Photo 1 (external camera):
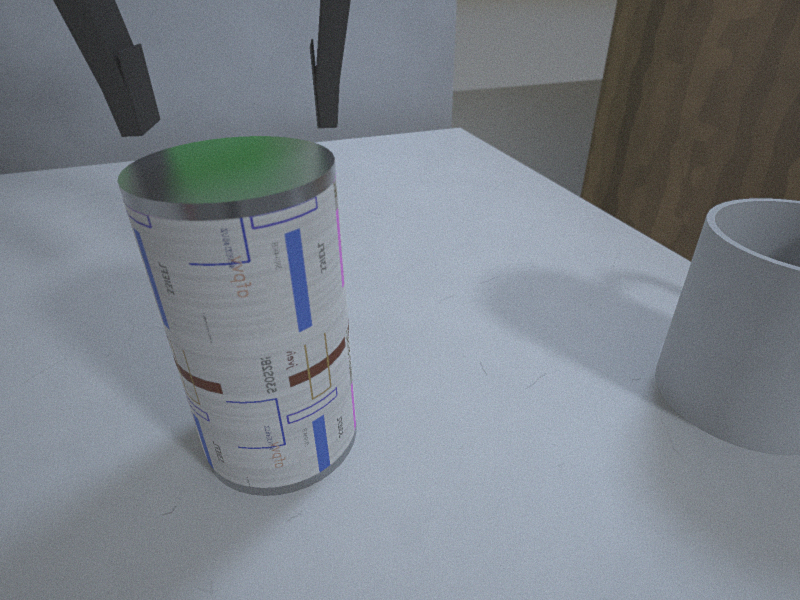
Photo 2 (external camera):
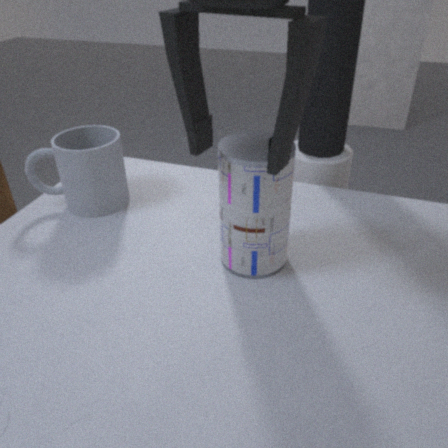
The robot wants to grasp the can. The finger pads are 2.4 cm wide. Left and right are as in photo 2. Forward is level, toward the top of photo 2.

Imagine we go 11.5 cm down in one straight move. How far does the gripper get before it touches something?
About 10.7 cm
